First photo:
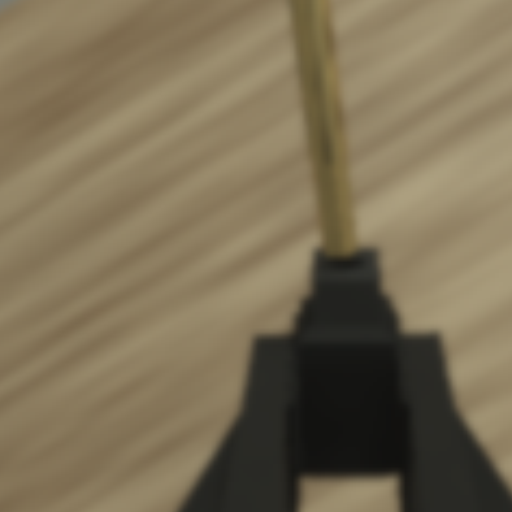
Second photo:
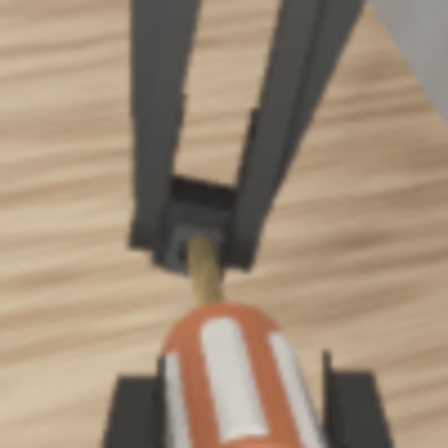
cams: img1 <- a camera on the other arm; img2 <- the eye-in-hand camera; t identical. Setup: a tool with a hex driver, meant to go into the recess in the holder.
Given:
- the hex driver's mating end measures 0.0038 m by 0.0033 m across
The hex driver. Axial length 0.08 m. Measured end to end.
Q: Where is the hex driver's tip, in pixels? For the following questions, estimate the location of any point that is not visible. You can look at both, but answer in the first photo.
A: (340, 251)
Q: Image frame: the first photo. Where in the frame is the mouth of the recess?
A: (345, 260)
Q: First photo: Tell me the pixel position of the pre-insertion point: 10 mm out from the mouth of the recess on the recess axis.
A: (344, 168)
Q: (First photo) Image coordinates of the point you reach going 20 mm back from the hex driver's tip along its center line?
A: (316, 58)
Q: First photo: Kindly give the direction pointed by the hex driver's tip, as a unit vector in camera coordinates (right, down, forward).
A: [0.12, 0.90, 0.42]
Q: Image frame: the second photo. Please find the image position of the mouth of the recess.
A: (193, 253)
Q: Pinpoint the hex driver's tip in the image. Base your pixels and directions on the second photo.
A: (198, 247)
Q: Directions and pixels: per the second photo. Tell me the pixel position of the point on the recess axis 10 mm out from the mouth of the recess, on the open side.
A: (191, 275)
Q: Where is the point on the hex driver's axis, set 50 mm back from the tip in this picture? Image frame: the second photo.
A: (231, 393)
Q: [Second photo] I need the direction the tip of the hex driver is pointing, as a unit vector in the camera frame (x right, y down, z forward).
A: [-0.08, -0.40, 0.91]
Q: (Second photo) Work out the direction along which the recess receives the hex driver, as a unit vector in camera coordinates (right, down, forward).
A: [0.02, -0.37, 0.93]
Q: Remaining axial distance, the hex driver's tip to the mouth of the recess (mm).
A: 1.7 mm
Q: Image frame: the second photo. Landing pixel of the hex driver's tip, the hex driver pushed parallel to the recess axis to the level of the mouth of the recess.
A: (198, 243)
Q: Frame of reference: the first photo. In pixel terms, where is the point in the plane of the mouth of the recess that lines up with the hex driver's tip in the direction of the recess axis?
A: (340, 266)
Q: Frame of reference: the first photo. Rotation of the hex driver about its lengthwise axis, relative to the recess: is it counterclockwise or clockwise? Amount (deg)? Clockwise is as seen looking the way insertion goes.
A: Can't tell exactly from this view: somewhere between 1° clockwise and 41° counterclockwise. A closer look or another angle would help.
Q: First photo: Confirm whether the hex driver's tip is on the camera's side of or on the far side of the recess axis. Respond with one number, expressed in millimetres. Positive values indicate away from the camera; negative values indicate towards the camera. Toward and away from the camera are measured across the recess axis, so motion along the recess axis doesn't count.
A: -1.7
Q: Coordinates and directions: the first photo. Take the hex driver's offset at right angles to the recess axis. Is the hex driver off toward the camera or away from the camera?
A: toward the camera
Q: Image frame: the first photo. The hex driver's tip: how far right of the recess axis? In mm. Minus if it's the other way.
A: -0.5
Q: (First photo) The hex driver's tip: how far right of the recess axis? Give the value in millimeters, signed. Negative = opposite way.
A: -0.5
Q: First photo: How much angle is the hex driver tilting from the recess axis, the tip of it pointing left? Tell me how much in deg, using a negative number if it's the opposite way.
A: -6
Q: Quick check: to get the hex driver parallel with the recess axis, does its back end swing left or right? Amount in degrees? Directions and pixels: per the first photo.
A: right, 6°
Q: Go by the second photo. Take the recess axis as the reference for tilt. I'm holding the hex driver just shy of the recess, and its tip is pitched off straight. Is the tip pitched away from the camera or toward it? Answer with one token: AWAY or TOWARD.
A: TOWARD
